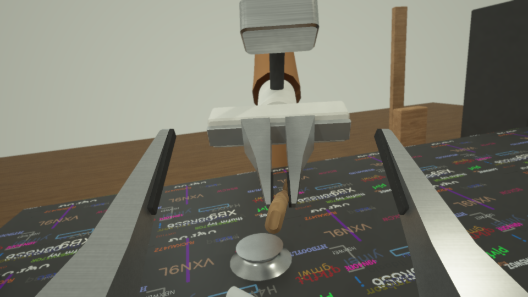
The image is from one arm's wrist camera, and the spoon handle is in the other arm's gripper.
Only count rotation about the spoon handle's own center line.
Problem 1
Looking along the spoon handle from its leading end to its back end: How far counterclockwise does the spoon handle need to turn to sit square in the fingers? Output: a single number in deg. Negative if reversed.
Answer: +17
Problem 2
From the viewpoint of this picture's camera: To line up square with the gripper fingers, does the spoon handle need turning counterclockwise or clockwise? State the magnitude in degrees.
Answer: 17° counterclockwise
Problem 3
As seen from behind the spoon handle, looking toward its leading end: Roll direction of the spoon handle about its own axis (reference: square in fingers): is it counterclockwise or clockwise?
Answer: Counterclockwise
